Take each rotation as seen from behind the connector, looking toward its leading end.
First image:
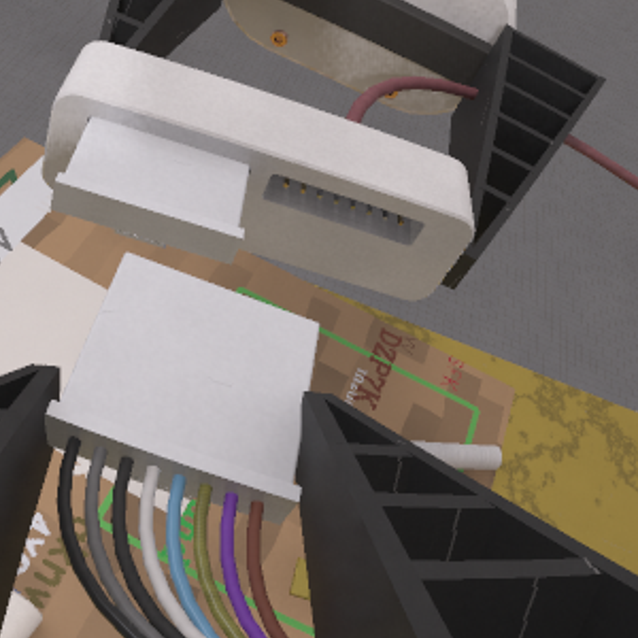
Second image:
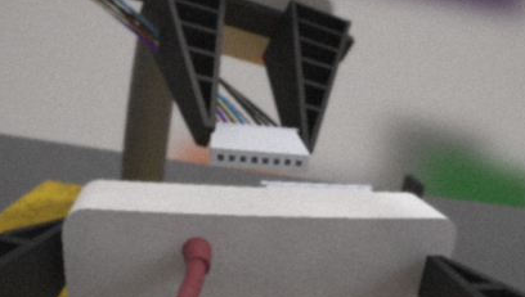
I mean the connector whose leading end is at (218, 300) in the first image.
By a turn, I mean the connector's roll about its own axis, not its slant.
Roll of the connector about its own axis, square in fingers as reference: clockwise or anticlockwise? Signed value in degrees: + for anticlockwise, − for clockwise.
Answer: -11.3
